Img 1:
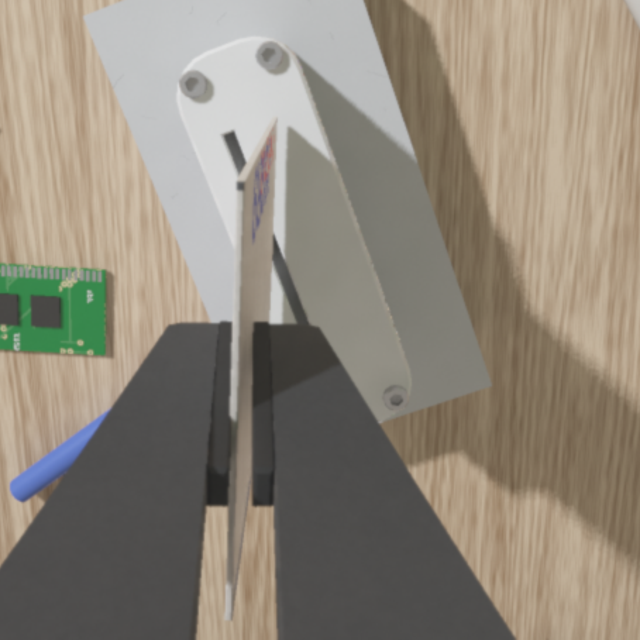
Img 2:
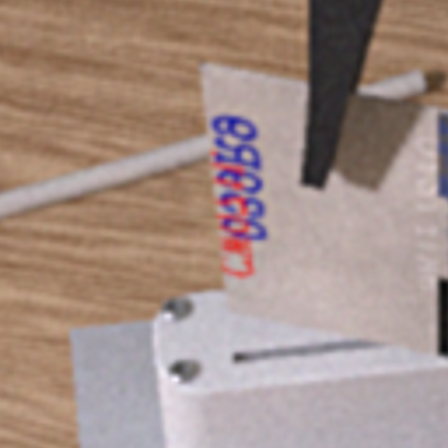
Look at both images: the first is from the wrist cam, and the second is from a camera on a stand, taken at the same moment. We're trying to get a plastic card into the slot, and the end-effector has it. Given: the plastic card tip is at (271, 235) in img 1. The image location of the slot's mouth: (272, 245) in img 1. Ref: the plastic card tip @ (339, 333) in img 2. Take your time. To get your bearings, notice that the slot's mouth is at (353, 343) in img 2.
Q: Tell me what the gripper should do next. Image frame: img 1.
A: Twist the plastic card 23° counterclockwise, as seen from its back end. Shift the plastic card 3 mm to the far side. Then guide it straight in.
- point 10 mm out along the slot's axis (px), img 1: (271, 258)
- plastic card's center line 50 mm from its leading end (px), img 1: (256, 309)
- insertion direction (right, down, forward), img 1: [0.01, -0.23, 0.97]
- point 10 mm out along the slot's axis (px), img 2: (353, 317)
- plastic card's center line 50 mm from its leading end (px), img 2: (331, 198)
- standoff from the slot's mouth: 3 mm
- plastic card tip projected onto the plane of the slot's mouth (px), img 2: (339, 341)
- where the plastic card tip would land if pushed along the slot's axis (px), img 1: (271, 232)
